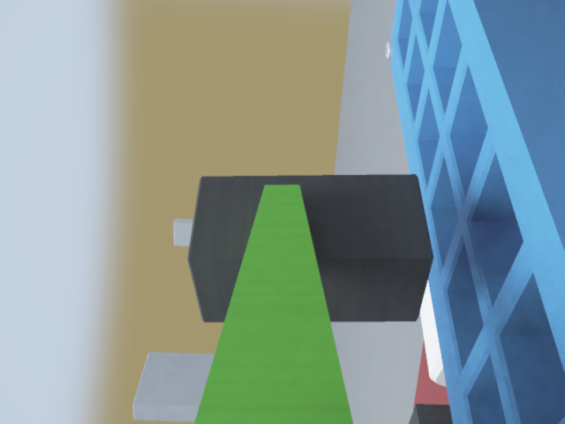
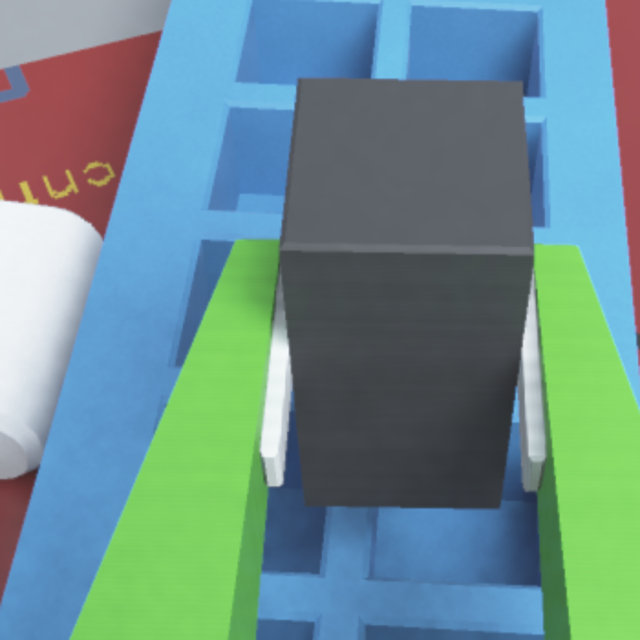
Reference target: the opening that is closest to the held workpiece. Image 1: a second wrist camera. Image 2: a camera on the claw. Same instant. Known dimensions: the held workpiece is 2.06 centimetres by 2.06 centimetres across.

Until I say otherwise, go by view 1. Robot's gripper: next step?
Roll the held workpiece 2° clockwise, as seen from its tail end. Move the held workpiece 3 mm up in the image and 7 mm toward the camera. Then slide it straight in.
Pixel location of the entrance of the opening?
(490, 229)
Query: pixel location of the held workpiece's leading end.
(418, 248)
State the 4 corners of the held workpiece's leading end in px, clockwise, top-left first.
(418, 177), (433, 257), (418, 318), (405, 241)
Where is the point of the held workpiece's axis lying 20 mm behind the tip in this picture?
(316, 248)
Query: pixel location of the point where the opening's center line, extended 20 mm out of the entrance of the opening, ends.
(382, 230)
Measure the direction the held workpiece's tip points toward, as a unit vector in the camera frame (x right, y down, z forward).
[1.00, -0.01, -0.03]
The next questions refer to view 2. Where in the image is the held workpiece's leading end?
(403, 425)
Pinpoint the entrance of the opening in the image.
(464, 494)
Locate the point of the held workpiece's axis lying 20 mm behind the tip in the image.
(405, 317)
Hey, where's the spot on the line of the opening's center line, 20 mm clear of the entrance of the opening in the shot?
(475, 400)
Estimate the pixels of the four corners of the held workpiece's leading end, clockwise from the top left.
(320, 351), (489, 354), (495, 507), (309, 504)
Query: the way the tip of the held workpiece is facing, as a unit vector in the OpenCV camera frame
[-0.01, 0.68, 0.74]
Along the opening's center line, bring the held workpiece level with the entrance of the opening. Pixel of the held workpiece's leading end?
(401, 480)
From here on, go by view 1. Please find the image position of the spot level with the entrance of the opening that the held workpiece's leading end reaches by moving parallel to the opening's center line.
(479, 248)
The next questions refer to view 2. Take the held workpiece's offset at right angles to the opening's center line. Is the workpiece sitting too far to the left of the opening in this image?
Yes
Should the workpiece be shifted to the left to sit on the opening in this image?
No
